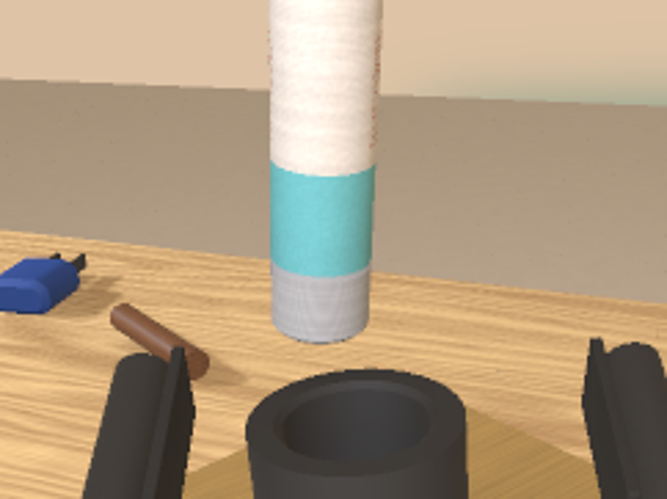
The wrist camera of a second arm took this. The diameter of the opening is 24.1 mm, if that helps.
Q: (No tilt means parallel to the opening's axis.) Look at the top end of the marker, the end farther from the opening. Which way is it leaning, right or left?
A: Right
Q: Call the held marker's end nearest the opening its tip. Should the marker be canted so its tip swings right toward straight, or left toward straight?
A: Right
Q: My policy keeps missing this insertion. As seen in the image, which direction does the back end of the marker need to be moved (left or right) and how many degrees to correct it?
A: Left, 6 degrees
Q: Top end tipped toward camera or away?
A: toward
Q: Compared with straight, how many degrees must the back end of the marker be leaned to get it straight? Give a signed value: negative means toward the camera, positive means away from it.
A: +4°
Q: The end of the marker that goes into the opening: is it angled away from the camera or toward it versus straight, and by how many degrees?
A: Away from the camera, 4°
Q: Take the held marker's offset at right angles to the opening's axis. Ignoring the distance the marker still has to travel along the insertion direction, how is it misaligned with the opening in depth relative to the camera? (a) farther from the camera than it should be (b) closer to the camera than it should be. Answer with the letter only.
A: a
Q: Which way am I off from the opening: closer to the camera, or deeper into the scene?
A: Deeper into the scene.
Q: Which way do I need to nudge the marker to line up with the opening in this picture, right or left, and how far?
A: Right, 4.5 mm
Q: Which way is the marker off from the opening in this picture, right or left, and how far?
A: Left, 4.5 mm
